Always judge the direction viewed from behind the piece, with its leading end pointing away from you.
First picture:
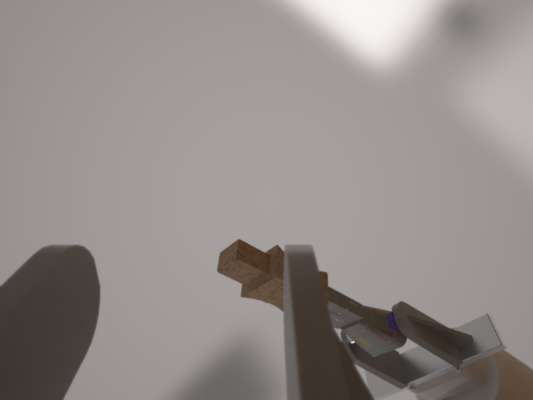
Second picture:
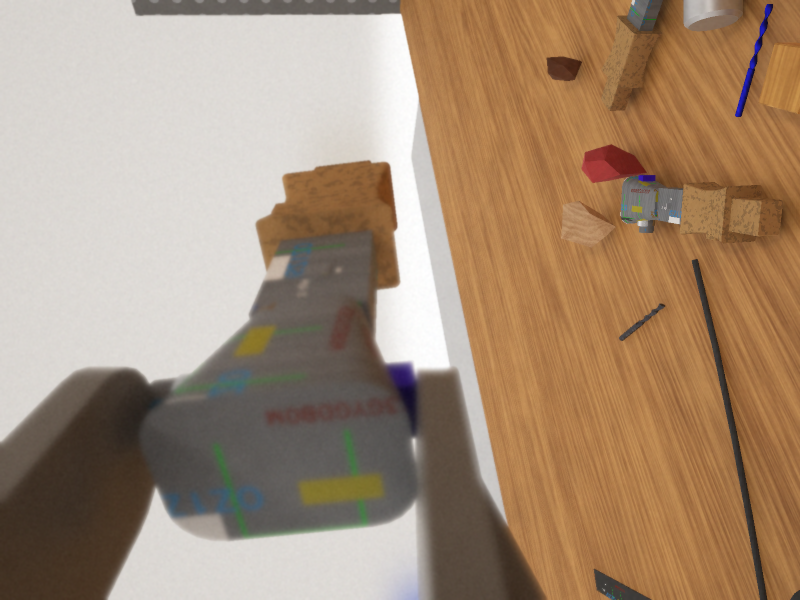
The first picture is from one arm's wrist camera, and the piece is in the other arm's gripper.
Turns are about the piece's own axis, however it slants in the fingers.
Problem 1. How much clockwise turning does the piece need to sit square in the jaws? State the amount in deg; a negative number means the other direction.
7
